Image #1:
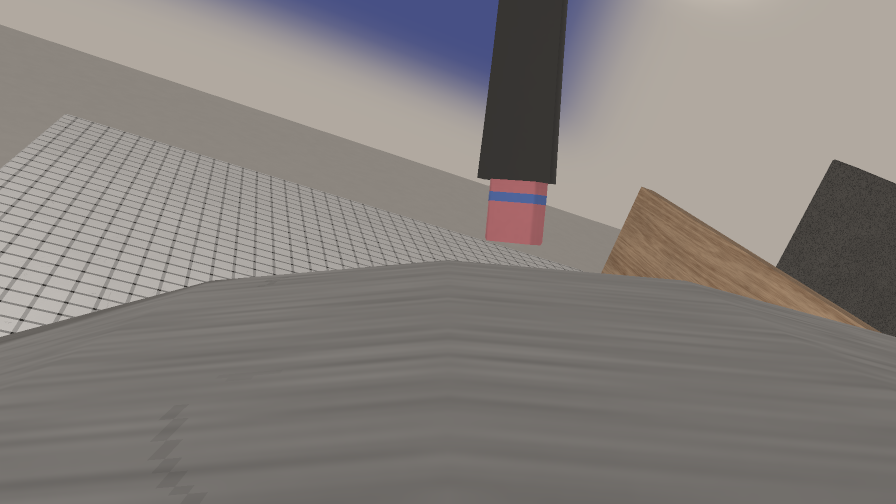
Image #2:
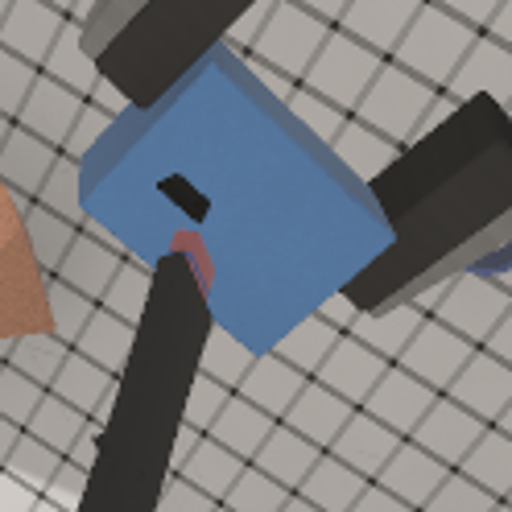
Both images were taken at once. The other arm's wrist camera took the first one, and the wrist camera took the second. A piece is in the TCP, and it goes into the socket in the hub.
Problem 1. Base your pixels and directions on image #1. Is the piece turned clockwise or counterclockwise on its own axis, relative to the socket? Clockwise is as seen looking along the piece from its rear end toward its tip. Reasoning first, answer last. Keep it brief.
Across its tip, its midline runs from (482, 239) to (539, 245)
Matched to the socket, that would run from (480, 239) to (540, 245)
So it's rolled about 23° clockwise
=> clockwise
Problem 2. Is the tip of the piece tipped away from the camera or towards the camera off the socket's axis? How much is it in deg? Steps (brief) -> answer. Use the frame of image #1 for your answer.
If it were straight, the piece would be seen about 75° from end-on
It's seen about 89° from end-on
Its rear end leans 89 - 75 = 14° away from the camera, so its tip points towards the camera
=> towards, 14 deg
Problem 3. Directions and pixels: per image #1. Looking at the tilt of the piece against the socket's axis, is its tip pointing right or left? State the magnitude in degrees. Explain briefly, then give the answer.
Tip at (510, 242)
20 mm back along its center line: (528, 56)
If it were straight, that would be at (514, 50)
The difference has a component of 13.8 px right
At about 9.68 px/mm, that's 13.8 / 9.68 = 1.4 mm
Its rear end leans asin(1.4 / 20) = 4° that way, so its tip points left
=> left, 4 deg
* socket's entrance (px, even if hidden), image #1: (506, 375)
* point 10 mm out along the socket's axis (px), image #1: (508, 291)
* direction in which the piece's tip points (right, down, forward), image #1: [-0.09, 1.00, 0.04]
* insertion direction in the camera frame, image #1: [0.00, 0.96, 0.27]
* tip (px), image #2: (197, 253)
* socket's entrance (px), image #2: (186, 196)
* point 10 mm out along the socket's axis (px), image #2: (192, 233)
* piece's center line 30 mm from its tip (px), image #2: (139, 439)
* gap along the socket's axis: 15.6 mm
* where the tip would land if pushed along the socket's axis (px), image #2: (187, 194)
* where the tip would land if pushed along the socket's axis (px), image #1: (507, 376)
